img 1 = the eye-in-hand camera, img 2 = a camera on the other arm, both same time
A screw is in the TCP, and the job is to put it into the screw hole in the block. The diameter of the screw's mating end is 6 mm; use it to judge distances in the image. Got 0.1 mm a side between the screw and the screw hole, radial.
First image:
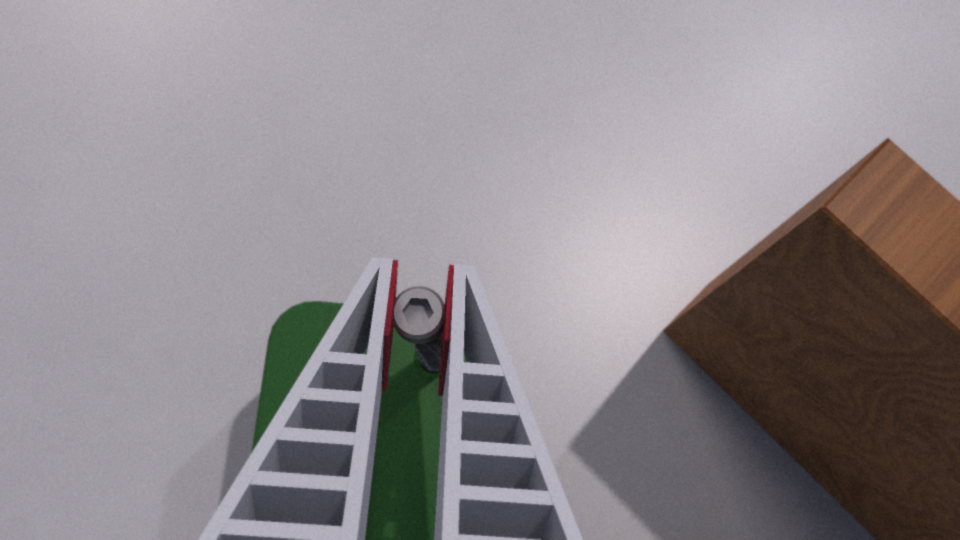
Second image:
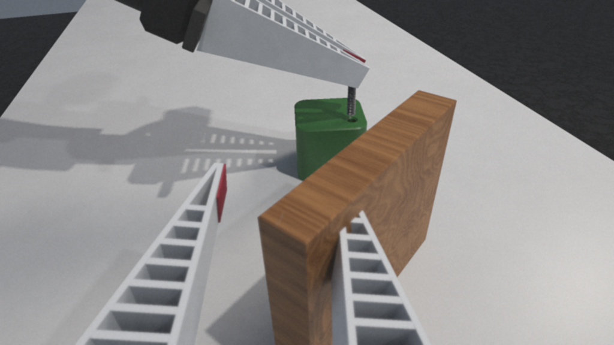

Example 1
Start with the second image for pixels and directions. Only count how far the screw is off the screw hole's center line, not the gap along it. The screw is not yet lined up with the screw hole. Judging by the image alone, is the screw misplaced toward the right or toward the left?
Toward the left
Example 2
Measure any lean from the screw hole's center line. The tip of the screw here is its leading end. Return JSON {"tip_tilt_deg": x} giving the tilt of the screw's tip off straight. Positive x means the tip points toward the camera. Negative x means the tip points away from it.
{"tip_tilt_deg": 6}
